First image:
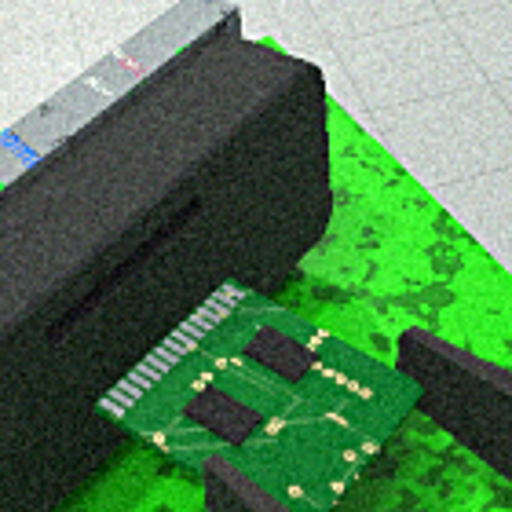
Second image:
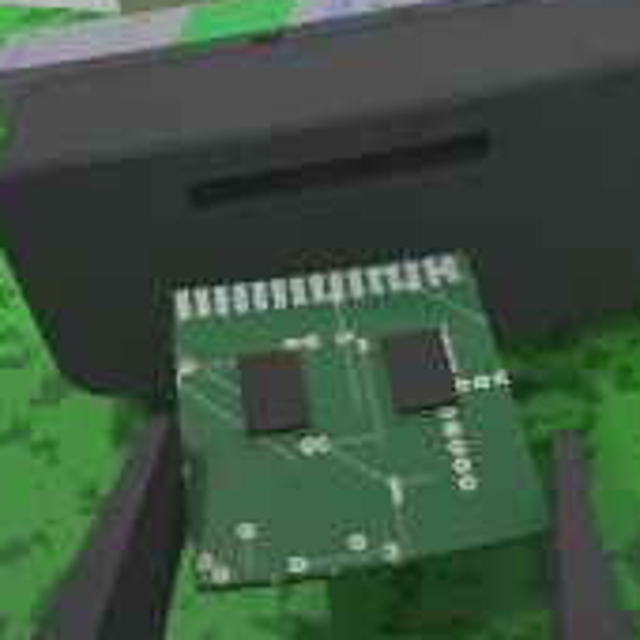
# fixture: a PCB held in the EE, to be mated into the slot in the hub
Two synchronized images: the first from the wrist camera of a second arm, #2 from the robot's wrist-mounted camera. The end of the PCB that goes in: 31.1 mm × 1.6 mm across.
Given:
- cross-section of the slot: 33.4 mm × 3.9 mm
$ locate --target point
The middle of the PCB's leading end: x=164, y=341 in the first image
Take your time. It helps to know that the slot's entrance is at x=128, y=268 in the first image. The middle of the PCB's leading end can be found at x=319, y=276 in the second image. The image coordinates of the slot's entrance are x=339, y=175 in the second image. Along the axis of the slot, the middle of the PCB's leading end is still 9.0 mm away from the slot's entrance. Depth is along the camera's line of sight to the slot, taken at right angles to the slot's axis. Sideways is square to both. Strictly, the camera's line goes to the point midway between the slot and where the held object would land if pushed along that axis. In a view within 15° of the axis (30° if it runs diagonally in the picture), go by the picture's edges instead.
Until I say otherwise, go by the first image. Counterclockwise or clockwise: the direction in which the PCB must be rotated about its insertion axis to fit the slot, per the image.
counterclockwise

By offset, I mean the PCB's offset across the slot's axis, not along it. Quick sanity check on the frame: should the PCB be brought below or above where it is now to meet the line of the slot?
Above

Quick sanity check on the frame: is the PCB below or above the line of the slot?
Below

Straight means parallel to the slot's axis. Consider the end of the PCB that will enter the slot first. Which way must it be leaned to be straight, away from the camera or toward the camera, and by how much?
Away from the camera, 9°

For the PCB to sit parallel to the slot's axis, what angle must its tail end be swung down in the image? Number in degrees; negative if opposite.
-4

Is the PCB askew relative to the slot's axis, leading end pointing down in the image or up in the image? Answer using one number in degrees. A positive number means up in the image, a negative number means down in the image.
4
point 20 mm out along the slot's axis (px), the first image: x=240, y=324
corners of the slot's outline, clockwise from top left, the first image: x=46, y=330, x=199, y=193, x=202, y=213, x=52, y=349
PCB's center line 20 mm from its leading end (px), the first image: x=282, y=411
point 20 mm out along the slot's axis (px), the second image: x=360, y=300
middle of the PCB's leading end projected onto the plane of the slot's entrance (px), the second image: x=312, y=224
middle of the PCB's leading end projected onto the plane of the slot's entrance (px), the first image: x=116, y=315
